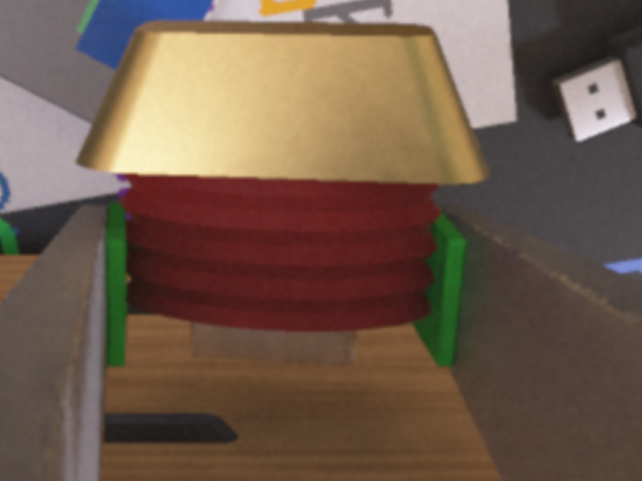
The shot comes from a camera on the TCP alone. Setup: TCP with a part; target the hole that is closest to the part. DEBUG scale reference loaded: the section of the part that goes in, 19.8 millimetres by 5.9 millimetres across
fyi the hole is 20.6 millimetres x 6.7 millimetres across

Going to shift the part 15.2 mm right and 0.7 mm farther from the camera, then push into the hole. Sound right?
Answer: Not yet. That move goes the wrong way. Twist the part 9 degrees counterclockwise, as seen from its rear end. Shift the part 15.2 mm left and 0.7 mm farther from the camera. Then push it straight in.
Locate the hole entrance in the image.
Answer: [148, 427]
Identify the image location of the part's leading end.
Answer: [272, 353]
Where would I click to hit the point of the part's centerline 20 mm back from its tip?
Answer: [277, 194]
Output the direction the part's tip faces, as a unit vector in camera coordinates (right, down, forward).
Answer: [0.00, 0.95, 0.32]
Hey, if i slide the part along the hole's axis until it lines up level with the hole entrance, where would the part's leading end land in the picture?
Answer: [268, 433]
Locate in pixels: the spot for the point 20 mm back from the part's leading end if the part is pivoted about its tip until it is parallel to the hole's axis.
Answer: [278, 195]
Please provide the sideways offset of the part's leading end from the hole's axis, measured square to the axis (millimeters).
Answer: 15.2
